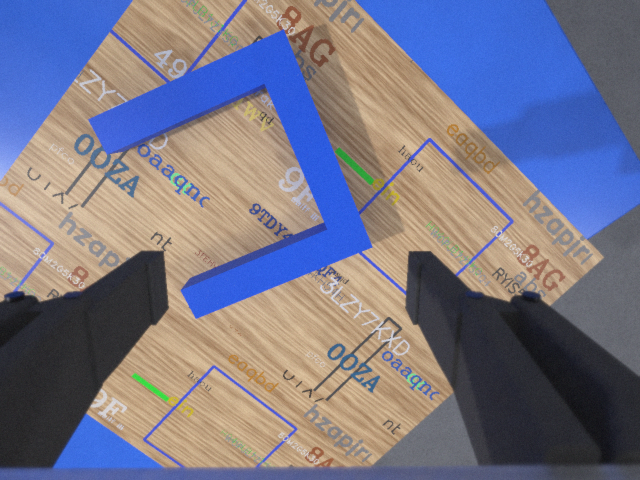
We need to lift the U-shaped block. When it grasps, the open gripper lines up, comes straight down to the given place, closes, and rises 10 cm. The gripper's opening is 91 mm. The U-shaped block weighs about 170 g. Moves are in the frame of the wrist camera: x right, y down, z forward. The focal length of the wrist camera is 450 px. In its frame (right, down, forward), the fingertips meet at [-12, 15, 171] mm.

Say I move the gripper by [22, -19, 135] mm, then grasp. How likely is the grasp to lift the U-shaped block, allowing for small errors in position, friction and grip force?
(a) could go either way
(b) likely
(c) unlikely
a

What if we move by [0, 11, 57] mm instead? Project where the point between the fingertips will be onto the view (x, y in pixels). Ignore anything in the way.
[295, 292]

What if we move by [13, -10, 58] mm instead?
[321, 250]

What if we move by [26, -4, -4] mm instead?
[357, 271]

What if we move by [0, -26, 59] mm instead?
[295, 219]
